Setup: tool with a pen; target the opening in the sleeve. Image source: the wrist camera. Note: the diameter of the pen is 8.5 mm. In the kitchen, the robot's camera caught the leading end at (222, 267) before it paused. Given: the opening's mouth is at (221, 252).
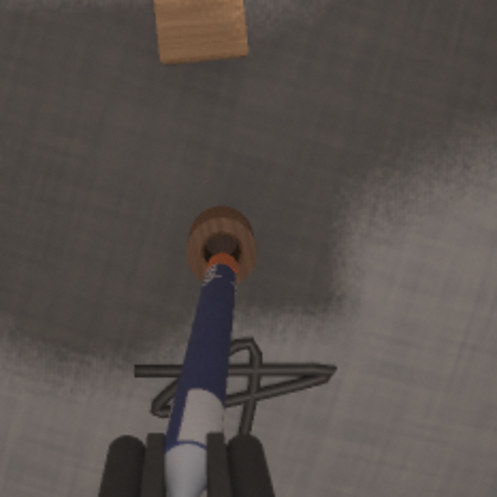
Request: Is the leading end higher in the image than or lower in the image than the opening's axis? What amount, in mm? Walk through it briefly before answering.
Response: Leading end at (222, 267), opening at (221, 252)
Gap along the axis ≈ 17.1 mm
Pushed straight in, it lands at (222, 256)
Its miss has a component of 3.6 px down in the image
Scale that way ≈ 3.3 px/mm
Offset = 3.6 / 3.3 = 1.1 mm
Answer: 1.1 mm lower

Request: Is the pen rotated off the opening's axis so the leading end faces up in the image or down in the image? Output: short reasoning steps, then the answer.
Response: Leading end at (222, 267)
50 mm back along its center line: (214, 314)
If it were straight, that would be at (224, 308)
The difference has a component of 5.9 px down in the image
At about 4.31 px/mm, that's 5.9 / 4.31 = 1.4 mm
Its back end leans asin(1.4 / 50) = 2° that way, so its leading end points up in the image
Answer: up
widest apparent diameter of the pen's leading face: 23 px
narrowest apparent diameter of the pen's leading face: 22 px
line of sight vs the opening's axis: 10°
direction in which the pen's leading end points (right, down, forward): [0.08, -0.03, 1.00]
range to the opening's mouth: 26.9 cm
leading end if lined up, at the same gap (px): (222, 263)
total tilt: 3°
